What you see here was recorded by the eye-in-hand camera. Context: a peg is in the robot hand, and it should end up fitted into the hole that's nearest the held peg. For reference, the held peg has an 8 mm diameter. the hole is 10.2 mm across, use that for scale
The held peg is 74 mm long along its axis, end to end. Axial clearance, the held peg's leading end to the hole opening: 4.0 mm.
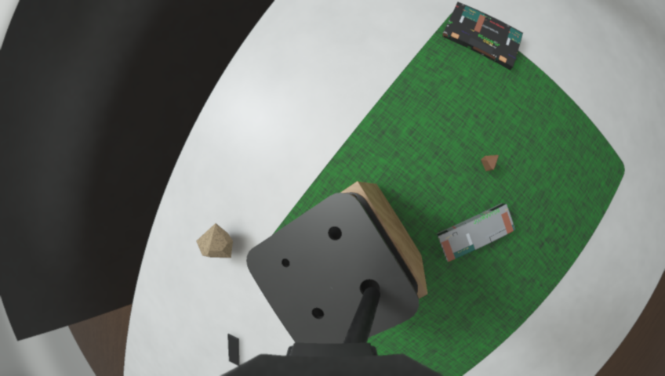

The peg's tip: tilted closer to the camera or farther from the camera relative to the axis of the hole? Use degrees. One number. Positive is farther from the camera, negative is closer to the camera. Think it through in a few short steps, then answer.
Tip at (372, 294)
30 mm back along its center line: (359, 330)
If it were straight, that would be at (360, 325)
The difference has a component of 5.2 px farther from the camera
At about 2.2 px/mm, that's 5.2 / 2.2 = 2.4 mm
Its rear end leans asin(2.4 / 30) = 5° that way, so its tip points closer to the camera
Answer: -5
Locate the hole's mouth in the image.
(369, 288)
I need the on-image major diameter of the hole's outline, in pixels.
20
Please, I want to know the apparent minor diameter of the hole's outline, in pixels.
19
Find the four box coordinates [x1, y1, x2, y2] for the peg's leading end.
[363, 287, 380, 301]
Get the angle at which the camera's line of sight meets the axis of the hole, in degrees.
24
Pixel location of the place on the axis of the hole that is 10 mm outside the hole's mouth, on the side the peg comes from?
(366, 296)
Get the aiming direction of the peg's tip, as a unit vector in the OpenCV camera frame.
[0.29, -0.08, 0.95]
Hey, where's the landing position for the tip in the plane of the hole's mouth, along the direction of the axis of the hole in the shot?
(373, 291)
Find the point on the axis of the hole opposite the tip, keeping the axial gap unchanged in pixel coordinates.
(368, 291)
